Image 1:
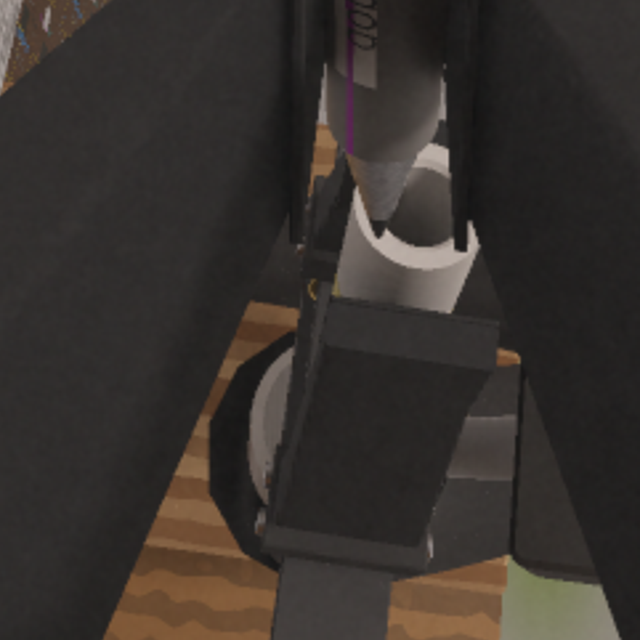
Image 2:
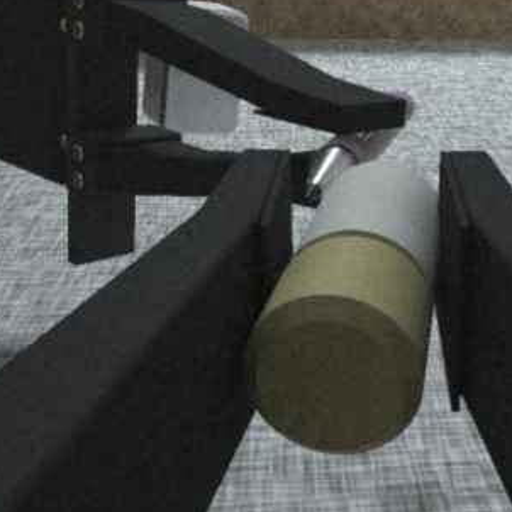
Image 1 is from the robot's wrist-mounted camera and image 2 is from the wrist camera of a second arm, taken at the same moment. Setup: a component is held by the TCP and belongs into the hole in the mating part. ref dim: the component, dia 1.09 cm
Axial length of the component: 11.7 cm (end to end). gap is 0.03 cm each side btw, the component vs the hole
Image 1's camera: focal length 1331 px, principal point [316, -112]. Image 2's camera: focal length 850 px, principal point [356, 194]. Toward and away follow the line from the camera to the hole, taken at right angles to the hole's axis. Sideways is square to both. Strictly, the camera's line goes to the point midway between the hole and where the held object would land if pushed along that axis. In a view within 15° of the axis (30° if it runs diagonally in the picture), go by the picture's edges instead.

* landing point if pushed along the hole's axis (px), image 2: [271, 257]
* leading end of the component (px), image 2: [305, 199]
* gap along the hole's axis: 25.2 mm
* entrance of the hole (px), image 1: [421, 203]
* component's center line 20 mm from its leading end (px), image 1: [381, 141]
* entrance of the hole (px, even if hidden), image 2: [381, 220]
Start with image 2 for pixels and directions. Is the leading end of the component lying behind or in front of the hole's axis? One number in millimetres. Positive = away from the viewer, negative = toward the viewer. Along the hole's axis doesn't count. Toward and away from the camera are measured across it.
+12.8
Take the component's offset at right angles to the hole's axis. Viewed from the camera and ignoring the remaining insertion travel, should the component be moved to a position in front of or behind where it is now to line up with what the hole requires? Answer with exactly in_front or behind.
in_front
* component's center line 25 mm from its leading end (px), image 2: [334, 169]
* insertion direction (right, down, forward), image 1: [-0.07, 0.61, 0.79]
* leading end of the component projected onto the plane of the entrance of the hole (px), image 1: [356, 315]
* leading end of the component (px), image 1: [378, 233]
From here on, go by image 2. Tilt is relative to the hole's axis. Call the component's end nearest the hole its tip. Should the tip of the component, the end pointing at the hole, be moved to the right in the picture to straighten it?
Yes
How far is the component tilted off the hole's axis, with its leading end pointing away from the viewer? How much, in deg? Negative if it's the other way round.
-4
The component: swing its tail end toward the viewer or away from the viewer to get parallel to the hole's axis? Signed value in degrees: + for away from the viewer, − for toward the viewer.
-4
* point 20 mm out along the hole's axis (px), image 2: [395, 176]
